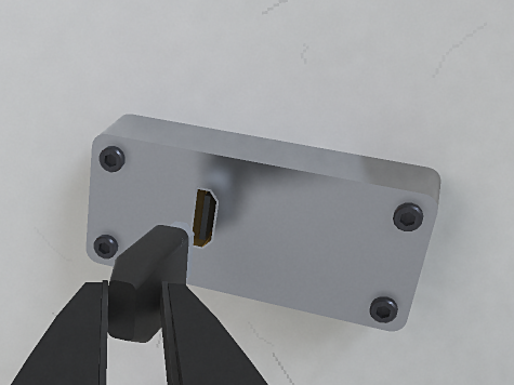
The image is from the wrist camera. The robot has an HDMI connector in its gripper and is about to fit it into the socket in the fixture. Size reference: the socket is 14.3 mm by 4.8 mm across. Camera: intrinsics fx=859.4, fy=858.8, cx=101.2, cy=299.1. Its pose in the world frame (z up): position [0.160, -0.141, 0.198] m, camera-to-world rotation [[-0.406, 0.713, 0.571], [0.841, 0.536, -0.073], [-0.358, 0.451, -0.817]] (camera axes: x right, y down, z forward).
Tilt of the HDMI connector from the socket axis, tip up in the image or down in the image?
Down
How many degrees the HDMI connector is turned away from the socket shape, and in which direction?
4° counterclockwise
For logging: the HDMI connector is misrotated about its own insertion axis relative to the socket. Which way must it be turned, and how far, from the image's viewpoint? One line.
clockwise 4 degrees
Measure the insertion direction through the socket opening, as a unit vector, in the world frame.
[0.00, 0.00, -1.00]
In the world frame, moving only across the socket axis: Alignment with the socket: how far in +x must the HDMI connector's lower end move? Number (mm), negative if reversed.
-2.9
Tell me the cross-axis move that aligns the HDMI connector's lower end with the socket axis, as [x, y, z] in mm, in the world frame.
[-2.9, -0.3, 0.0]
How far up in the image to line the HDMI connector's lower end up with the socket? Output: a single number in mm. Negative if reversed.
2.7
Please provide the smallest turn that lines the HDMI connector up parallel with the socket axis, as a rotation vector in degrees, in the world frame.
[-5, 2, 0]
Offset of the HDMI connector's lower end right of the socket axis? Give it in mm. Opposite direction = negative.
-1.0
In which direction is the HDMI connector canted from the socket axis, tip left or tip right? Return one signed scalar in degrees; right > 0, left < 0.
4
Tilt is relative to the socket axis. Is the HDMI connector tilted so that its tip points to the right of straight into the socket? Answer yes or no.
yes
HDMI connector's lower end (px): (183, 252)
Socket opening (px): (203, 219)
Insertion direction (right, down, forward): [0.36, -0.45, 0.82]
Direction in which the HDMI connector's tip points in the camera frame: [0.42, -0.37, 0.83]
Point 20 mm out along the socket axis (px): (179, 254)
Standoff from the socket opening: 13.2 mm
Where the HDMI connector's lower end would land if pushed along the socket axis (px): (199, 229)
